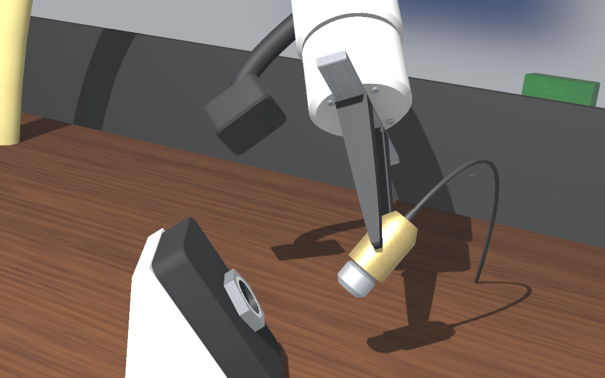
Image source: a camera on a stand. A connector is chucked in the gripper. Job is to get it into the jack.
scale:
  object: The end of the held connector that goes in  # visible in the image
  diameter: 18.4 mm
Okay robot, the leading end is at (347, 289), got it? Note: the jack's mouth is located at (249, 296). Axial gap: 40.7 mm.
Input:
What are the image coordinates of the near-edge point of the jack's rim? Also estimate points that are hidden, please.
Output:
(245, 298)
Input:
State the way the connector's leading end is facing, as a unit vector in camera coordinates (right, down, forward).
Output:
[-0.65, 0.76, 0.03]
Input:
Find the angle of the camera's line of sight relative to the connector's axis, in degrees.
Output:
85.1 degrees
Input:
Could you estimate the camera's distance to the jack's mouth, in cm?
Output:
39.4 cm
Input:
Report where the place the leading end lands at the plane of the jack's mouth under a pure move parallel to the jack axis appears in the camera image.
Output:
(280, 328)
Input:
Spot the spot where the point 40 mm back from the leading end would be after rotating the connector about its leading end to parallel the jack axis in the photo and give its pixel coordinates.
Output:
(414, 249)
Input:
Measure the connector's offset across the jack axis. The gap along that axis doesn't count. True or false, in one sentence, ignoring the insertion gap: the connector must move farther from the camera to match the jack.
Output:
False, it must not move farther from the camera.
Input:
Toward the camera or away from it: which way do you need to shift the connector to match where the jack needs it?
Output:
Toward
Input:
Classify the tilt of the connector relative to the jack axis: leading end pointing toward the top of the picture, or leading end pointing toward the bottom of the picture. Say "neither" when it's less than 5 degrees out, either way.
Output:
down
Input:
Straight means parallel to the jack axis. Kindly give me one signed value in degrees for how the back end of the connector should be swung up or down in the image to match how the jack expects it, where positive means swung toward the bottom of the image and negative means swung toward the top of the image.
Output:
+18.8°
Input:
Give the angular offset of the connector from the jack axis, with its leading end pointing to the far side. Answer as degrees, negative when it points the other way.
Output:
-0.5
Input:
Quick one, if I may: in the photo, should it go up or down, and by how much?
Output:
Up, 22 mm
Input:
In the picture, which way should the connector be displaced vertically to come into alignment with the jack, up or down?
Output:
Up
